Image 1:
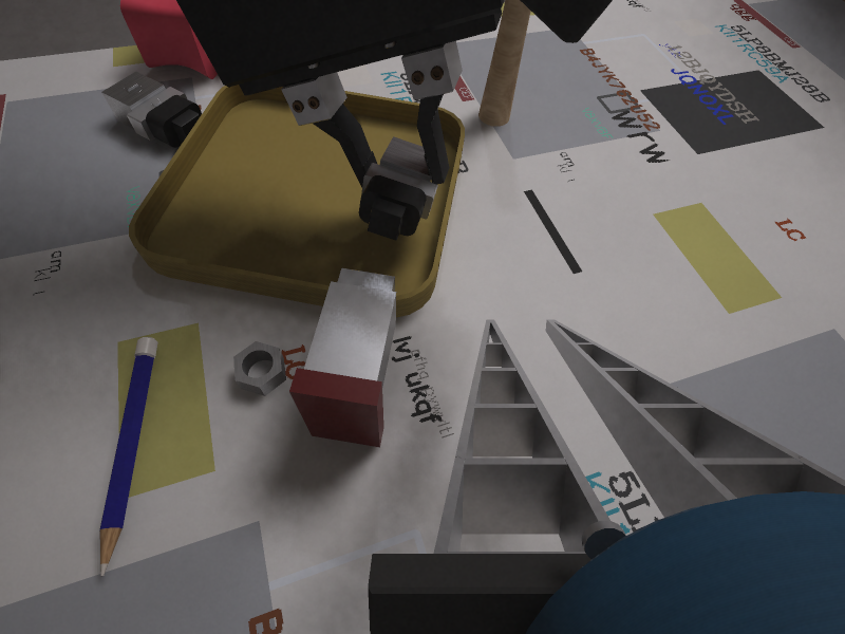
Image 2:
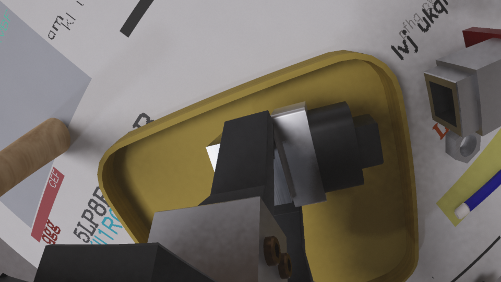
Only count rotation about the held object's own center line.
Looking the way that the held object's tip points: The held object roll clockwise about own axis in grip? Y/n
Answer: No
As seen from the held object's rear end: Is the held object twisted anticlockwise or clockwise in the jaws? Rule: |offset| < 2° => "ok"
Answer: Anticlockwise
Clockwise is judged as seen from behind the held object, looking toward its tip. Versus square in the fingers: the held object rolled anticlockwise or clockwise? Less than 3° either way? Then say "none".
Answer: Anticlockwise
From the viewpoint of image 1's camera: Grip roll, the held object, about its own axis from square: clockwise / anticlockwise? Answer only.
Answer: Clockwise
